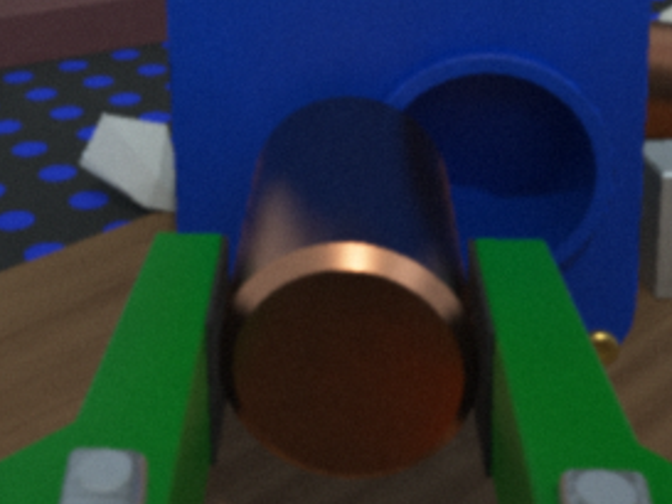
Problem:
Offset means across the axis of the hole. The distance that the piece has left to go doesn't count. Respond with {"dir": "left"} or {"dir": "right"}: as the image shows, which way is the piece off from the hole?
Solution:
{"dir": "left"}

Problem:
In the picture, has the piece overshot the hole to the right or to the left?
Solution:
It has overshot to the left.

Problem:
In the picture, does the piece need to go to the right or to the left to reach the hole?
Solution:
It needs to go to the right.
